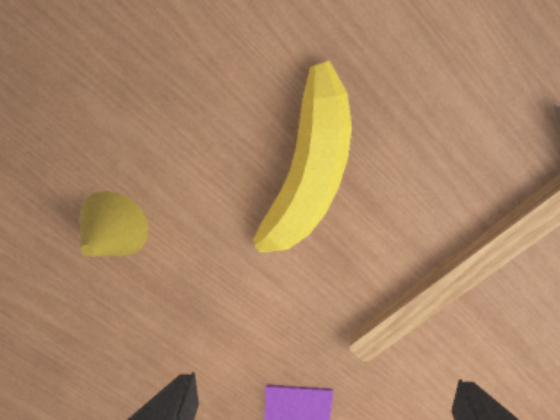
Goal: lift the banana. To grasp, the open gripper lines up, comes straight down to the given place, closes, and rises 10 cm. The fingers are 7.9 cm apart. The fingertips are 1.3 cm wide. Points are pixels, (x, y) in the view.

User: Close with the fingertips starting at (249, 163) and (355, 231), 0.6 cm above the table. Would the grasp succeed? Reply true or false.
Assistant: true
